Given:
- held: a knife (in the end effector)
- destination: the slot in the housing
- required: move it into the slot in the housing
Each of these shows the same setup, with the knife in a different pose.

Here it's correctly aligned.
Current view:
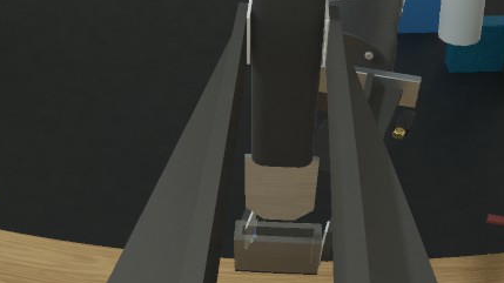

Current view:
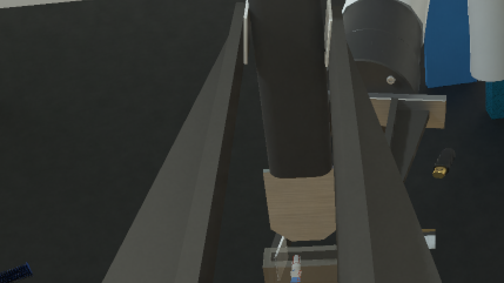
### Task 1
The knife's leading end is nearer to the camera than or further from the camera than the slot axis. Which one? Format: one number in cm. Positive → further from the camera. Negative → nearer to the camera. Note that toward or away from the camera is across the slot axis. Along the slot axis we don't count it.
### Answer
-0.01
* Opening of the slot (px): (308, 255)

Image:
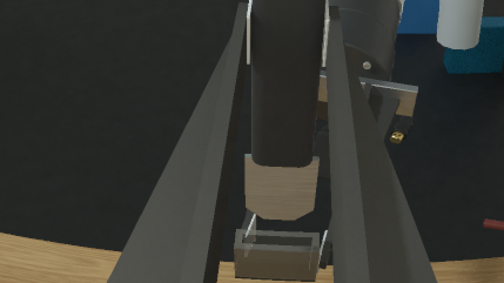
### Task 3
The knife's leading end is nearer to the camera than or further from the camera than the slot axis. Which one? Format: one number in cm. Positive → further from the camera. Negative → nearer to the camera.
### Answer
-0.14
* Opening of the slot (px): (277, 240)

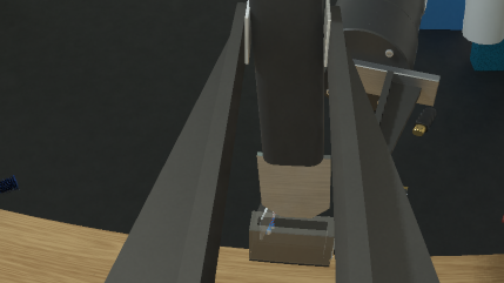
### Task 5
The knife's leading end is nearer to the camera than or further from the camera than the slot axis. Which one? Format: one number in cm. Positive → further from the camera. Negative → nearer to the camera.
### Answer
-0.54
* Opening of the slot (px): (292, 223)

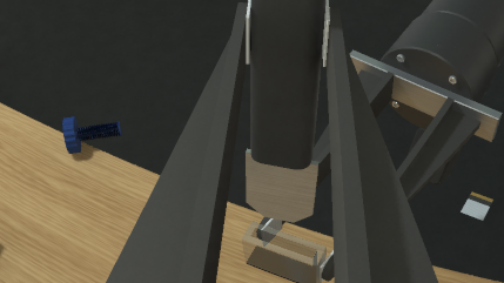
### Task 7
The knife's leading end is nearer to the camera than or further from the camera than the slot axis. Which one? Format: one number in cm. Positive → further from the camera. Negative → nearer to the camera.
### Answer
-0.20
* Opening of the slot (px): (283, 243)

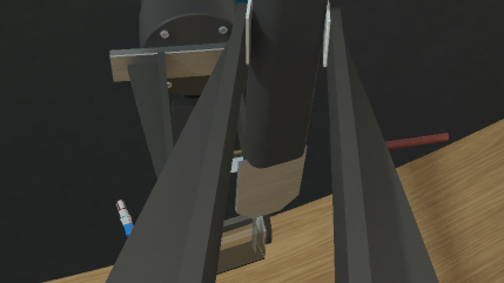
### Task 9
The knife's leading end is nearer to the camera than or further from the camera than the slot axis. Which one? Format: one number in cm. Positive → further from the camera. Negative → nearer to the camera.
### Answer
0.73
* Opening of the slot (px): (221, 232)

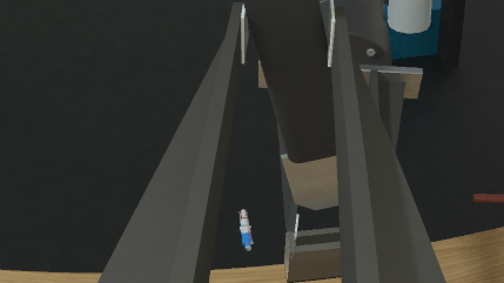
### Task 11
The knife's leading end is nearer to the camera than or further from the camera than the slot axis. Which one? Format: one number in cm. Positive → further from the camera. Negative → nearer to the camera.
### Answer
0.75
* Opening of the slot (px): (331, 237)

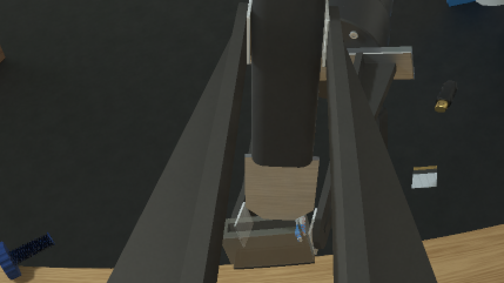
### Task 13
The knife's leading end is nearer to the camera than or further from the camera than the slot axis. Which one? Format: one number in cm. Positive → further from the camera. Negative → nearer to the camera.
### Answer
-0.42
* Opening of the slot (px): (262, 225)
